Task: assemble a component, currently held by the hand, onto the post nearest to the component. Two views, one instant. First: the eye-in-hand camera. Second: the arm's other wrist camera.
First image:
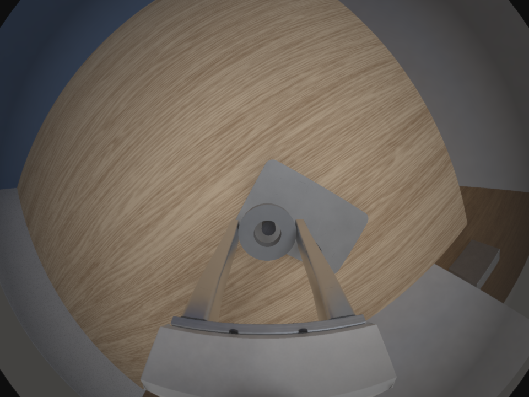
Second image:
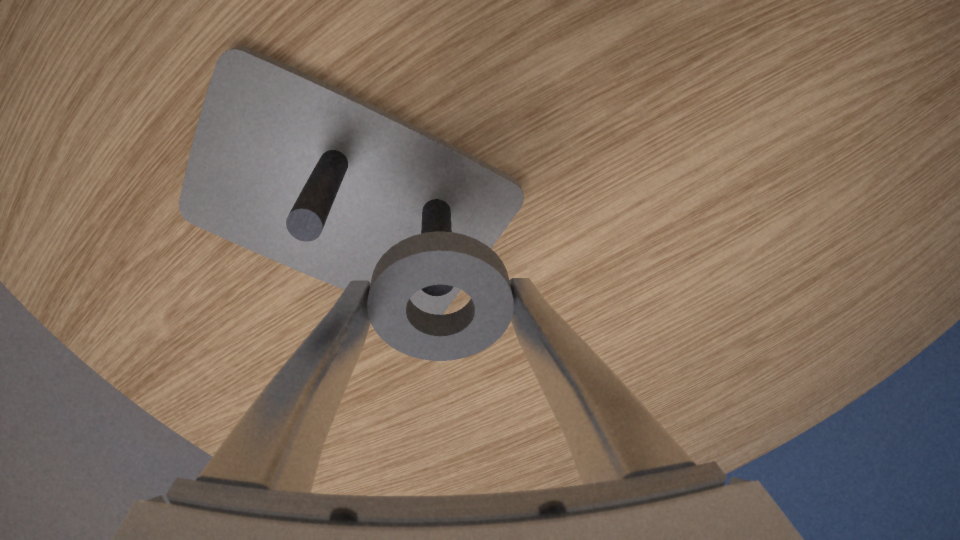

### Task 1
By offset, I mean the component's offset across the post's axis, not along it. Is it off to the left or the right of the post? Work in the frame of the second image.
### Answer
right

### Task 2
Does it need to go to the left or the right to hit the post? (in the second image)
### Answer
left

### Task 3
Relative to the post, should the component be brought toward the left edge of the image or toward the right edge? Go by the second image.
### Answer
It should be brought toward the left edge.
